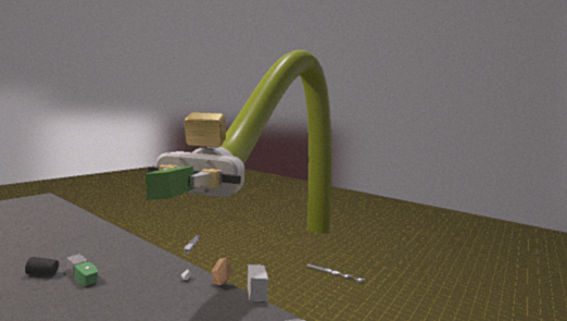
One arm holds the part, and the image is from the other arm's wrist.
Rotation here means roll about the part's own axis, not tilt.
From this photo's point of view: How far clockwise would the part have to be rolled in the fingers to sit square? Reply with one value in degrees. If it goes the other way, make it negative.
10
